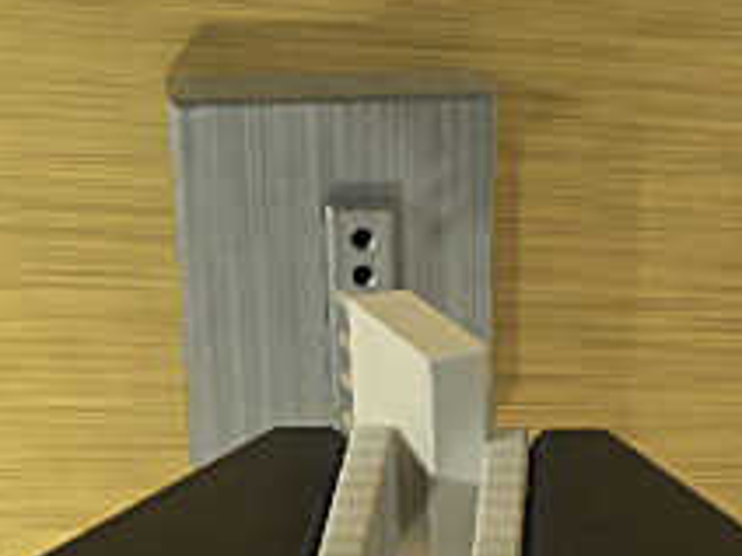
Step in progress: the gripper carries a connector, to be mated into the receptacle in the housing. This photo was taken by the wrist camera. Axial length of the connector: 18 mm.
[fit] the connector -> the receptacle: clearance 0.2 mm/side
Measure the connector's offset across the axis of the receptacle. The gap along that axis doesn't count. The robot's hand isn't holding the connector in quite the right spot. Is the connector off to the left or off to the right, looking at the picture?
It's off to the left.
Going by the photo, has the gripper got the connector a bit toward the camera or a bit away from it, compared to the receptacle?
A bit toward the camera, 2 mm.
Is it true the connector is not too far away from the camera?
Yes
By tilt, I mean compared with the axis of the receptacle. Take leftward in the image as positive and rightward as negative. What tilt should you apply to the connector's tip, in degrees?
-13°
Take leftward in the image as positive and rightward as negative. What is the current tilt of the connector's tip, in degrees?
13°
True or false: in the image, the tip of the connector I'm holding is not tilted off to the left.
False
